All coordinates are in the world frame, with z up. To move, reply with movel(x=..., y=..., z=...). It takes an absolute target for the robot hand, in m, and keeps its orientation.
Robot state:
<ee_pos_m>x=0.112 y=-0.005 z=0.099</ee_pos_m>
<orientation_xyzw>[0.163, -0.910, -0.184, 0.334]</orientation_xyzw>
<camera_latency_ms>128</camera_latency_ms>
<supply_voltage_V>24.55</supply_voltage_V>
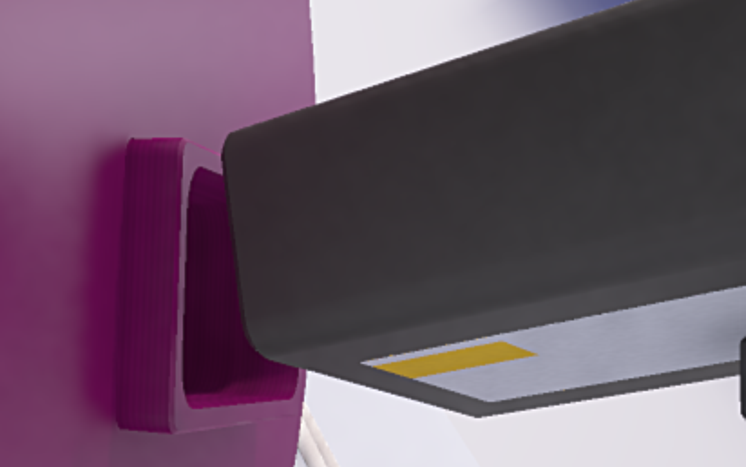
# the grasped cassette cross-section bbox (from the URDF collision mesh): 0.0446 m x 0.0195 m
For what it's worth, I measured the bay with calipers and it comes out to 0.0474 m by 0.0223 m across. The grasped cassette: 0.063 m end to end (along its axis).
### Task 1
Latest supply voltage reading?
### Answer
24.55 V
